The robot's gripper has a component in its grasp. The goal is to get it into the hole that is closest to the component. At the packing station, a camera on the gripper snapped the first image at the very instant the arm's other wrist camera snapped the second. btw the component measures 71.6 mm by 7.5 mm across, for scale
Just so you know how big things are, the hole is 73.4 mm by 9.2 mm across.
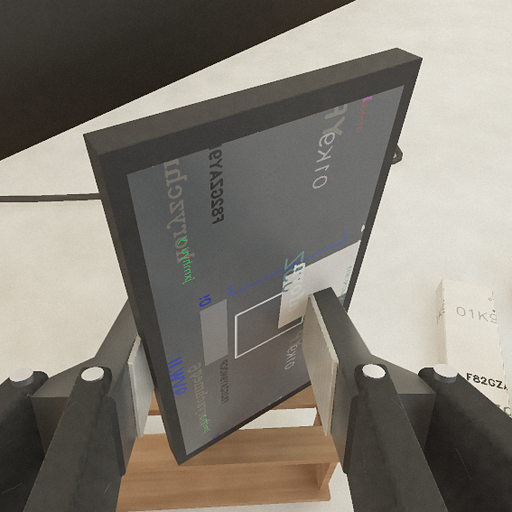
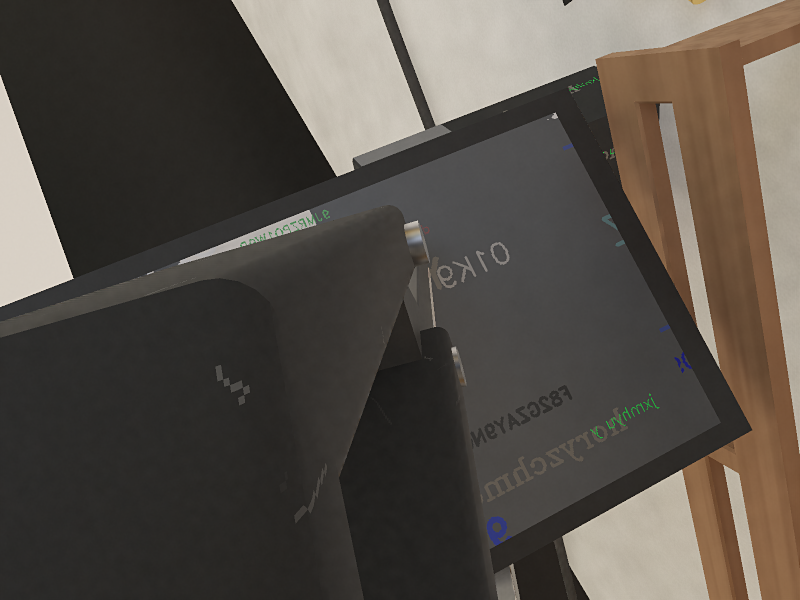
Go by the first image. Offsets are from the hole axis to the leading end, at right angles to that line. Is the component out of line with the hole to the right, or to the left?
right
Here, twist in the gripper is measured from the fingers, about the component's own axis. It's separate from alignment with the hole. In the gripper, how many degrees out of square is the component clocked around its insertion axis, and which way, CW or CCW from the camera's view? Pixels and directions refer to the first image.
31° CCW
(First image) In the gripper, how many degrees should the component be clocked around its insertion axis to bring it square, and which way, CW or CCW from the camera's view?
31° CW
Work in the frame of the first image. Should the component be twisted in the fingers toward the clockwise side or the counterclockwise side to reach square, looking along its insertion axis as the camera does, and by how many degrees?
the clockwise side, 31 degrees
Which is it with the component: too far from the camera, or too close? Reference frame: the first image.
Too far from the camera, 0.8 mm.
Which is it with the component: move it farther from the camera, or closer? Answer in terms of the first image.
Move it closer to the camera, 0.8 mm.
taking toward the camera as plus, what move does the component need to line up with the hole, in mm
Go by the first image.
+0.8 mm
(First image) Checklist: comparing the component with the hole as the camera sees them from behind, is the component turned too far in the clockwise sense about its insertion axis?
No
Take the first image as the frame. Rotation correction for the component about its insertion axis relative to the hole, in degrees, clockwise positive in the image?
+29
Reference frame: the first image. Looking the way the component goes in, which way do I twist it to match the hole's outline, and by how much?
Clockwise, 29°
